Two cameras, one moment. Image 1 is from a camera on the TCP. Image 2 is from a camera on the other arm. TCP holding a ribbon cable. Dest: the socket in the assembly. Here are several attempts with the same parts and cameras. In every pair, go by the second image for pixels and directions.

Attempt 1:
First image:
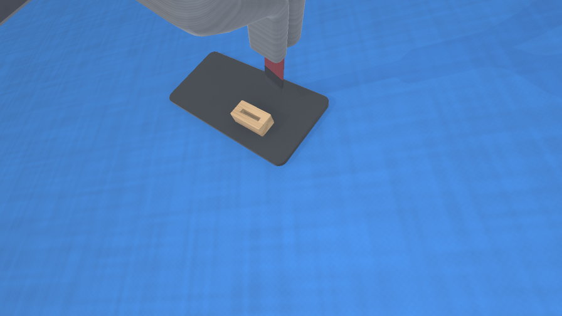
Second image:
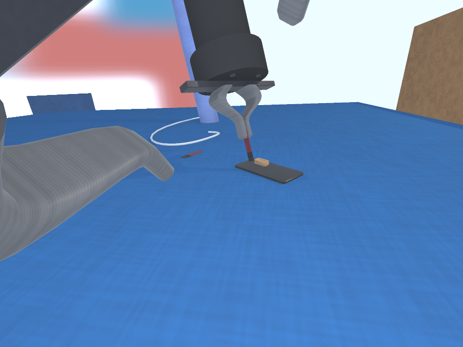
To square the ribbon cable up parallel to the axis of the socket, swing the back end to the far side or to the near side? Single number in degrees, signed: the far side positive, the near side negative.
-14
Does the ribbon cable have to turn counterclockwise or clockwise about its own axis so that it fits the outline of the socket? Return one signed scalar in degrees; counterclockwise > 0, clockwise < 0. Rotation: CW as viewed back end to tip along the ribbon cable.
+8
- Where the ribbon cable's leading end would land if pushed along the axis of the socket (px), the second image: [251, 162]

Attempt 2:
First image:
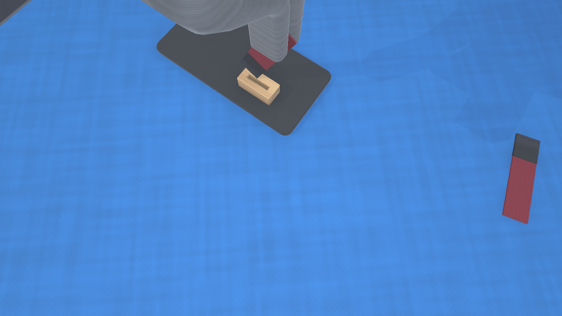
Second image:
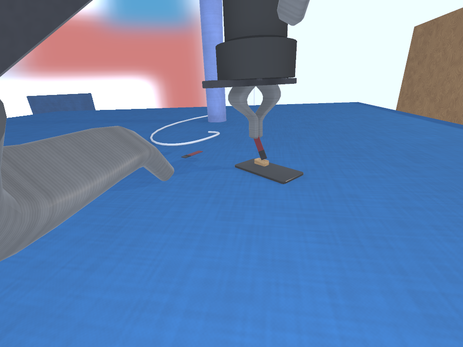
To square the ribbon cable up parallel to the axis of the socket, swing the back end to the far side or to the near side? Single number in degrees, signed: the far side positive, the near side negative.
-17
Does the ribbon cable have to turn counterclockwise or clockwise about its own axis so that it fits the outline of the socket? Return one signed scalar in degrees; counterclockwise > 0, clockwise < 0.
+1
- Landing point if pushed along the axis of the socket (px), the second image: [264, 161]

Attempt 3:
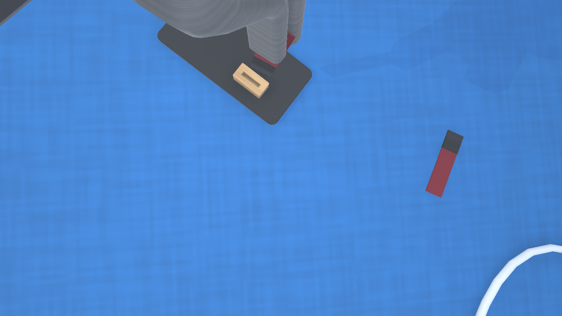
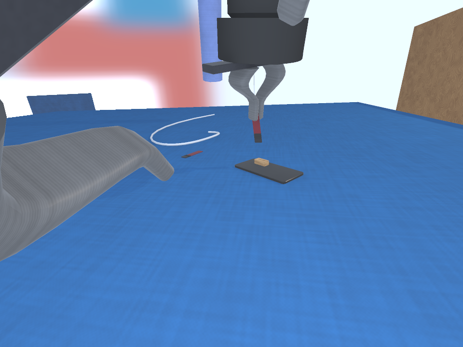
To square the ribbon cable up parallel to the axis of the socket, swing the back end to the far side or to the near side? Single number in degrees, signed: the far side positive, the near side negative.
-2
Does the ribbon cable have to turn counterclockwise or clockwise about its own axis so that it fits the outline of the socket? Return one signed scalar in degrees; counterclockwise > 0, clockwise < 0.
-12
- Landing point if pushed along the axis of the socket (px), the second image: [258, 159]
